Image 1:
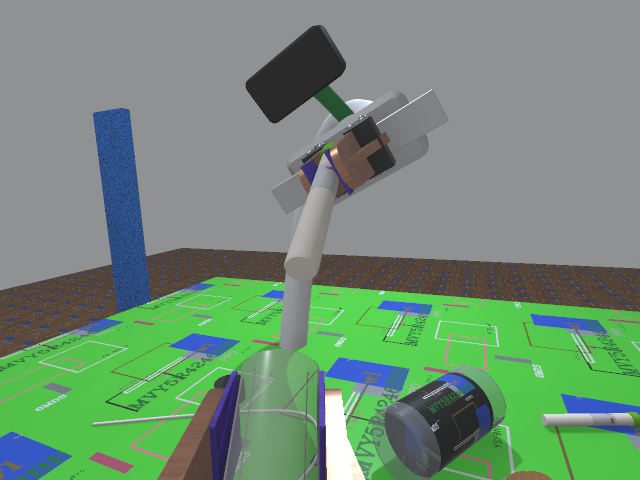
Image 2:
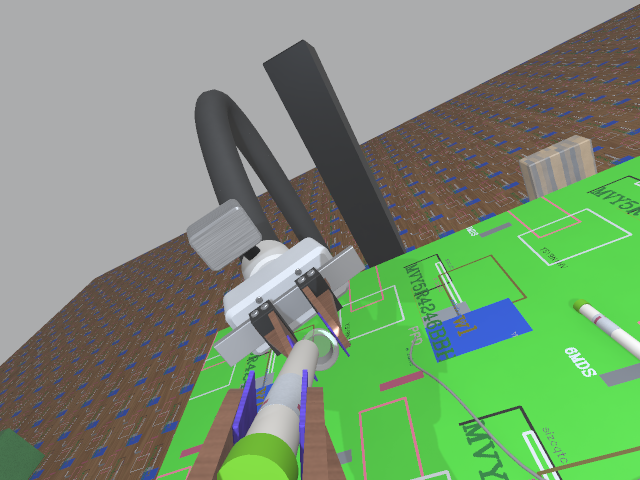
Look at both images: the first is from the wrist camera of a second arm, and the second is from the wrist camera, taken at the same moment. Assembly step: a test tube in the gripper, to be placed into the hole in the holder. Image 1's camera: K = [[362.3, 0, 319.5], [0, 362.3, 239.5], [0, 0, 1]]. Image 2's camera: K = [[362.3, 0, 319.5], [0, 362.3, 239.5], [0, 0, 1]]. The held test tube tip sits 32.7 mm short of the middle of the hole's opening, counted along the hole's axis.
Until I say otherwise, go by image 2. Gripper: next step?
Tilt the test tube's back end 3 deg right and 10 deg toward the top of the picture, pivoting on its tip. Shift the test tube 5.8 mm right and 1.1 mm toward the bottom of the picture. Then guide it straight in.
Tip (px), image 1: (300, 269)
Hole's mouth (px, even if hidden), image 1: (281, 369)
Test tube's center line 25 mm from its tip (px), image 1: (313, 227)
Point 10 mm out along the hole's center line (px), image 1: (284, 336)
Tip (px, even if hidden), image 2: (305, 352)
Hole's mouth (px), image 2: (319, 350)
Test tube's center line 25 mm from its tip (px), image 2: (298, 370)
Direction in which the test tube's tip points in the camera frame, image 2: [0.06, 0.06, 1.00]
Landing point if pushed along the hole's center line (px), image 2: (307, 347)
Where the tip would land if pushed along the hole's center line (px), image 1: (295, 360)
